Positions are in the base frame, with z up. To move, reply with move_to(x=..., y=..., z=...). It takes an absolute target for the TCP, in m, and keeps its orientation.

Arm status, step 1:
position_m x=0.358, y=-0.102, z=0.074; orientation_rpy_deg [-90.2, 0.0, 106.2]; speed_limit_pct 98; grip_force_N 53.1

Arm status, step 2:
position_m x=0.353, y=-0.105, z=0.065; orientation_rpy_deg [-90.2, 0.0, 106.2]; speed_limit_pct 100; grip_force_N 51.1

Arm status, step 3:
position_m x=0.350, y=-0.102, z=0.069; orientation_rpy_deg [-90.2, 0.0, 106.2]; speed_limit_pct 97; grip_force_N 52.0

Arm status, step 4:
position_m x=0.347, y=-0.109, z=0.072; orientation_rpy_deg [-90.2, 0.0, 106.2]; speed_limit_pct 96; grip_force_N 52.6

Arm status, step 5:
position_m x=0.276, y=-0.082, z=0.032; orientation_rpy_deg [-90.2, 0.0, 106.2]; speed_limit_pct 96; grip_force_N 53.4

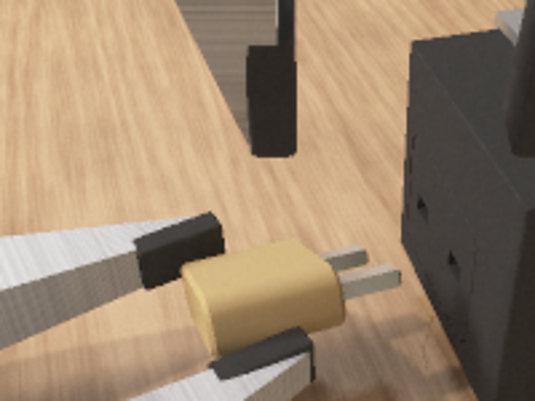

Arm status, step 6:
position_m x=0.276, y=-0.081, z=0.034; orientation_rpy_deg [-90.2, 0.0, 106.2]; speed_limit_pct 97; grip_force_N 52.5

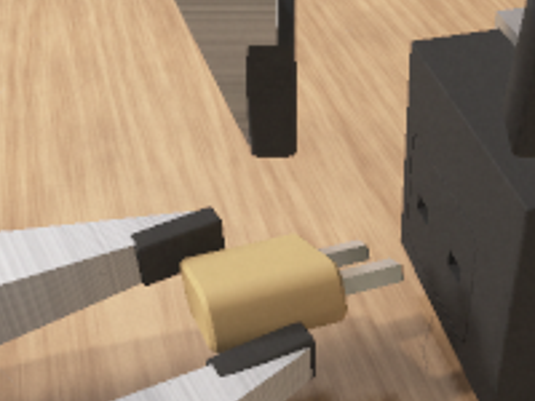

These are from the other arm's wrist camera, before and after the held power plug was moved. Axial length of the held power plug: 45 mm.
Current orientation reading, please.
[-90.2, 0.0, 106.2]

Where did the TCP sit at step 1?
x=0.358, y=-0.102, z=0.074
